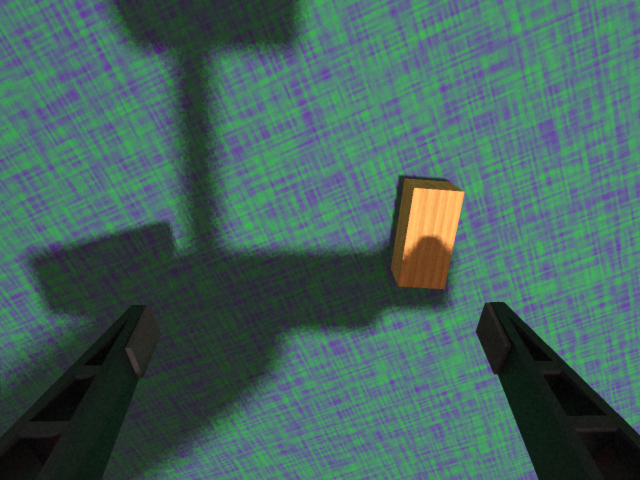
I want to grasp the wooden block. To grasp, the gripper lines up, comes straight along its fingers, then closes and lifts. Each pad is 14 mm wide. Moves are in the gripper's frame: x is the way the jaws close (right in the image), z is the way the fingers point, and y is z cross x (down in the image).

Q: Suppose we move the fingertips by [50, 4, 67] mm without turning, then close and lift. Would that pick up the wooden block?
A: Yes.
